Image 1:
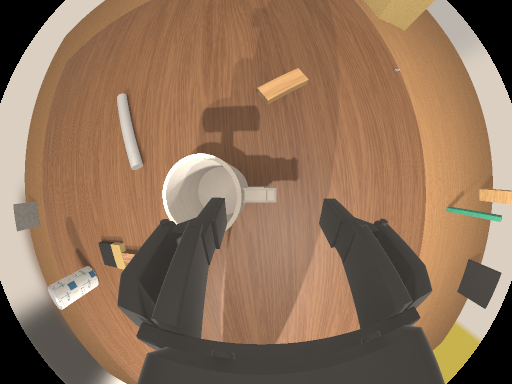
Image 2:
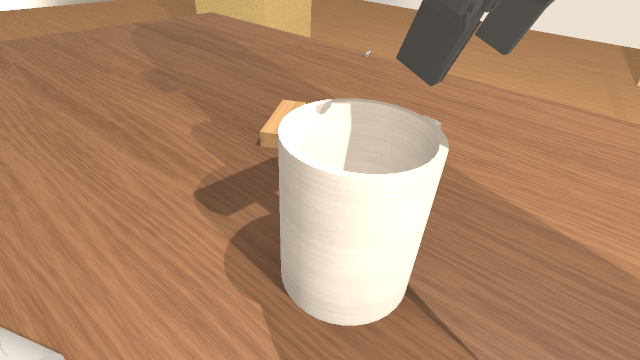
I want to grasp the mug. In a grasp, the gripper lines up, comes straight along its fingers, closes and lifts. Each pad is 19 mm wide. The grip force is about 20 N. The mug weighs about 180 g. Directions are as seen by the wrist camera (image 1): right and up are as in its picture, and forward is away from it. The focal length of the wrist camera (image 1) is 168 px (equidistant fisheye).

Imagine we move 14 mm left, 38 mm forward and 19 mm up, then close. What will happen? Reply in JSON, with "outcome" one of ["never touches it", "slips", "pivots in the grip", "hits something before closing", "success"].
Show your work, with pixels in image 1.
Open fingertips: [217, 184] and [288, 184]
Their height above the table: 68 mm
Way in: clear.
The fingers overlap it by 21 mm from their tips.
Width at the pads: 36 mm
Once gripped, the pads press on it about 10° from head-on.
Weight: about 180 g
Center of mass: [220, 193]
The pads can hold that.
Answer: {"outcome": "success"}

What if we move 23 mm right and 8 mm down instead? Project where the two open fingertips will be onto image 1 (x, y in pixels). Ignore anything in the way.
[262, 223] and [349, 221]

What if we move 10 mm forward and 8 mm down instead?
[228, 220] and [315, 220]

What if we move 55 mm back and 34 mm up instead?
[197, 124] and [373, 132]
